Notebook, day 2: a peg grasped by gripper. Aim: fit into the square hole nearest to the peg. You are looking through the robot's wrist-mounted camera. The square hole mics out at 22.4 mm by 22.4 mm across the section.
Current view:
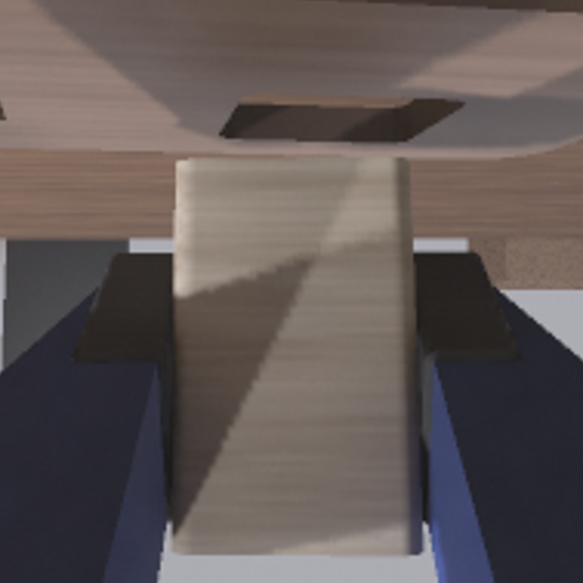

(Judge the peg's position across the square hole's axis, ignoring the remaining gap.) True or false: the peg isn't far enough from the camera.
True

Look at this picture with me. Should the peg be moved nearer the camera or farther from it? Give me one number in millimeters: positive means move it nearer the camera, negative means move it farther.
-5.3 mm

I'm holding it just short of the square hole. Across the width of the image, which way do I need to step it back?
To the right.
